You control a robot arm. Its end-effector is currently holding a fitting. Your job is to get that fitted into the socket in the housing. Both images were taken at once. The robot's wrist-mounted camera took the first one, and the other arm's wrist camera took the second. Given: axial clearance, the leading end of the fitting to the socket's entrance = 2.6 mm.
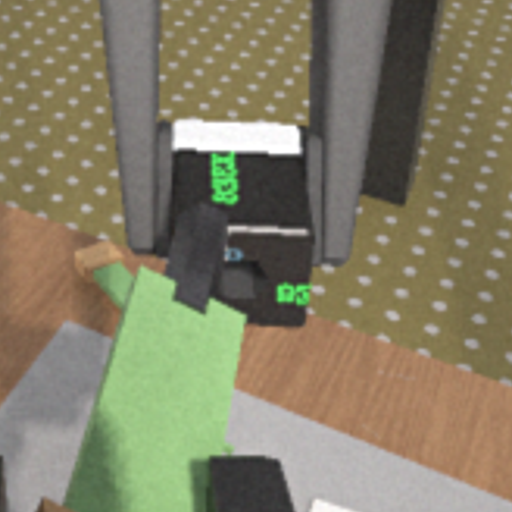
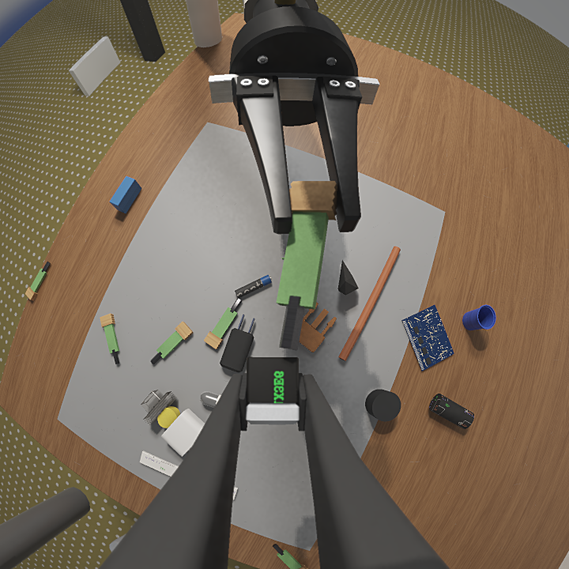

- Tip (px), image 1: (204, 223)
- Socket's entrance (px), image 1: (240, 279)
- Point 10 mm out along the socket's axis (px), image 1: (244, 337)
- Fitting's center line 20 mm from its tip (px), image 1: (178, 332)
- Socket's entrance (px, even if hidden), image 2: (272, 358)
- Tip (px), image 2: (288, 348)
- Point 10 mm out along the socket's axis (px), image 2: (272, 332)
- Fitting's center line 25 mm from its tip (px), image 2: (300, 279)
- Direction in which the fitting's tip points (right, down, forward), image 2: [-0.17, 0.96, -0.23]
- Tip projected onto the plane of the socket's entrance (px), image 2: (288, 356)
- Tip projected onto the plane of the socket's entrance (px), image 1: (204, 209)
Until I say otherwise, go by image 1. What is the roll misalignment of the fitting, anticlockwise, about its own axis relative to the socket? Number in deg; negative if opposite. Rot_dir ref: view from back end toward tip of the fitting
-20
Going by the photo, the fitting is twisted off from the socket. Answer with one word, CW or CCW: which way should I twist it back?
CCW
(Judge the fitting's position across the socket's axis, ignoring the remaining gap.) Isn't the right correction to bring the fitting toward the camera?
No
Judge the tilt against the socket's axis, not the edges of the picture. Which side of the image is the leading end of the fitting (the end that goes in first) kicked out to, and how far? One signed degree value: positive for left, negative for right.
-10°
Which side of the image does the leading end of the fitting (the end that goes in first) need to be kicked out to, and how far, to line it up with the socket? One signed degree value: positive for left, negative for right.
10°
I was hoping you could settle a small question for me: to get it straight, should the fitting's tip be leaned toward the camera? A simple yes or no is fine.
Yes
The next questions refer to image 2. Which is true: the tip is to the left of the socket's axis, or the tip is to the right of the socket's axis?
Right
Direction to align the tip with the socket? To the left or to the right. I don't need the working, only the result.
Left
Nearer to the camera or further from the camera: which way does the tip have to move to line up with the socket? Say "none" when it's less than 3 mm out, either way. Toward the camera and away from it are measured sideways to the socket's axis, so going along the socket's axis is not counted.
Further
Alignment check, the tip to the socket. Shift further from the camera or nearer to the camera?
Further
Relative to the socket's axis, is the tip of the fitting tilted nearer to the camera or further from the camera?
Further
